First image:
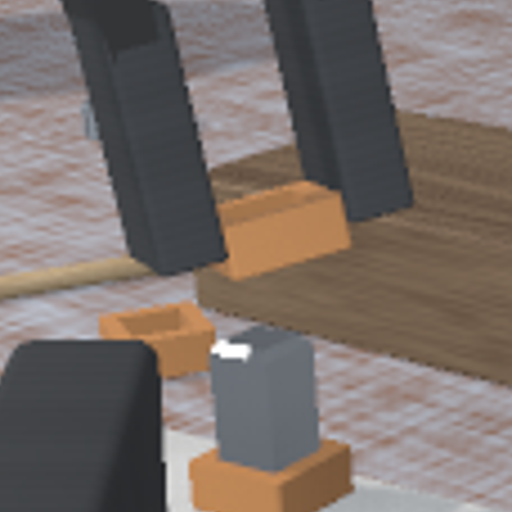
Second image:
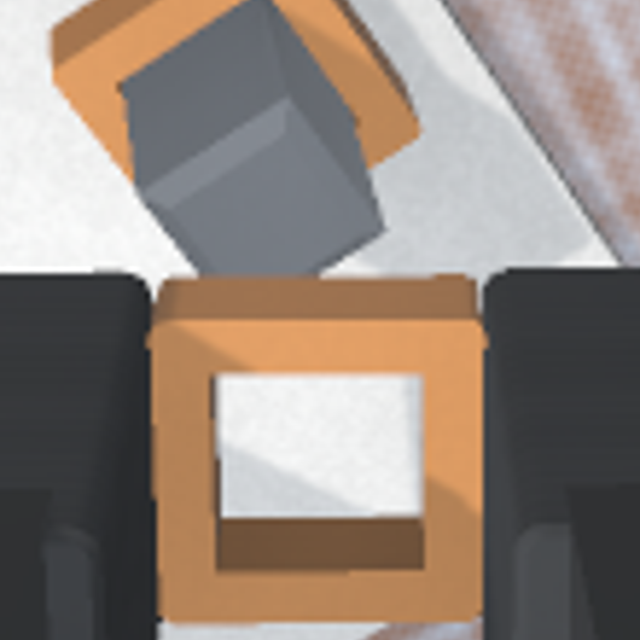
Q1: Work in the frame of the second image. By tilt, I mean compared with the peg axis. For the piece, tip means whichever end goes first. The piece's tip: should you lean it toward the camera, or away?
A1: toward
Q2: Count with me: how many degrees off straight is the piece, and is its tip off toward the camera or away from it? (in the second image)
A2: 9 degrees, away from the camera.
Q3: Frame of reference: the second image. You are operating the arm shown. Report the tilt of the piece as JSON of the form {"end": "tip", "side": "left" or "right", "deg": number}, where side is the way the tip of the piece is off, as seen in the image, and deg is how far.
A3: {"end": "tip", "side": "right", "deg": 5}
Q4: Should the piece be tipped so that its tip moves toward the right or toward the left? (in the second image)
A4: Its tip should move toward the left.
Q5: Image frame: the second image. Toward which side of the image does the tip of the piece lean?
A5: Right
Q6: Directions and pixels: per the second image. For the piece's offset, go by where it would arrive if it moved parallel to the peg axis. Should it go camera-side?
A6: Yes.
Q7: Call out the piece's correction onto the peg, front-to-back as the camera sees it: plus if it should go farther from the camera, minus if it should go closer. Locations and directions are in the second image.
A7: -6.3 mm
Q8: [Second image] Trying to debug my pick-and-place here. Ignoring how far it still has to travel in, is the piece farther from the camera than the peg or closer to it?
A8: Farther
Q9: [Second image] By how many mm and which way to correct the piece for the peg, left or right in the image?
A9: 0.7 mm left
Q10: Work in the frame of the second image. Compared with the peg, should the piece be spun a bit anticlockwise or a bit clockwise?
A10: anticlockwise
